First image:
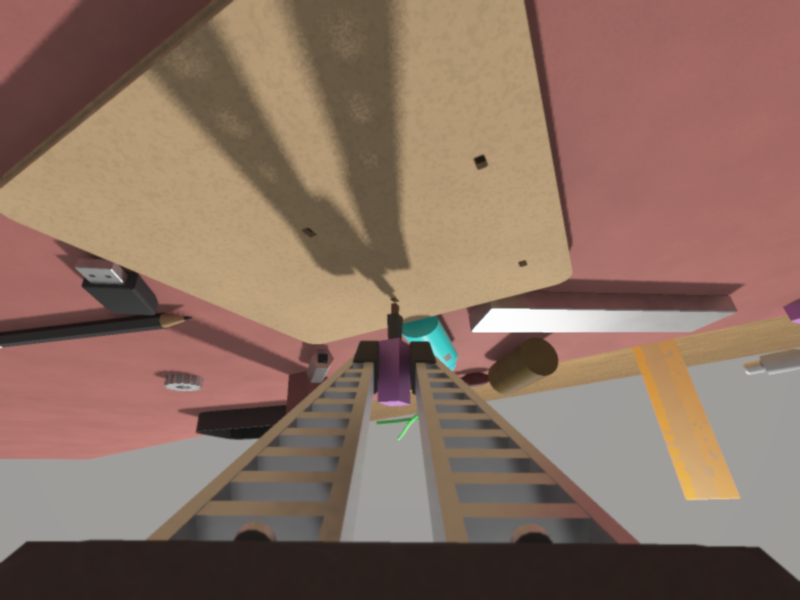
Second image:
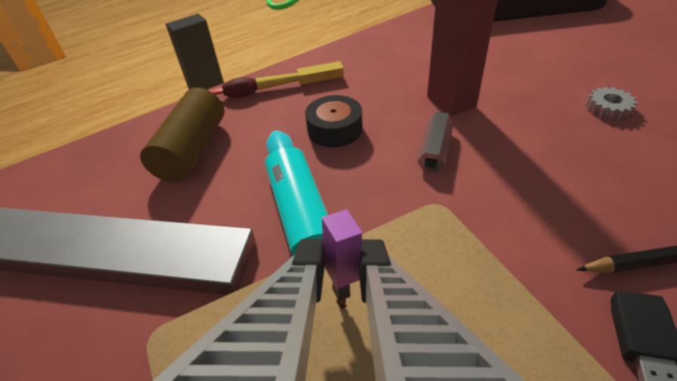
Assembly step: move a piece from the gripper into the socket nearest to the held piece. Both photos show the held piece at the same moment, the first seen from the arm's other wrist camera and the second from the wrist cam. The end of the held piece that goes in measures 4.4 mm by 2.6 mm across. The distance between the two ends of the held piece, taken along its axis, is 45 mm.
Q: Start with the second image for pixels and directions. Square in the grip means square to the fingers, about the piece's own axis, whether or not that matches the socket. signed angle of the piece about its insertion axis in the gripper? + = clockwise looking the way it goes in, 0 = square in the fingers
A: -25°
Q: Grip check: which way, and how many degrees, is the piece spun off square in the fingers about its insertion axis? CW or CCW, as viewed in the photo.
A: CCW 25°
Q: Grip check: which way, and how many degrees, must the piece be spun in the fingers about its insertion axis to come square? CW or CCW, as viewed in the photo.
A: CW 25°
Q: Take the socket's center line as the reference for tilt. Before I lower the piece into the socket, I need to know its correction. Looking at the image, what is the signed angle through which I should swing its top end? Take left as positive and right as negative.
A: 4°
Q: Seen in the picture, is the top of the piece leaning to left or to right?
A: right
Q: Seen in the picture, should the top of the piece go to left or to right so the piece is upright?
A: left
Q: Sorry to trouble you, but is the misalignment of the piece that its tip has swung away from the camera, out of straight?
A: No
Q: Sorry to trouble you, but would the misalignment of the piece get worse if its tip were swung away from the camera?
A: No
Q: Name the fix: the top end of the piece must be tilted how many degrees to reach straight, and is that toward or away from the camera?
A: 3 degrees toward the camera
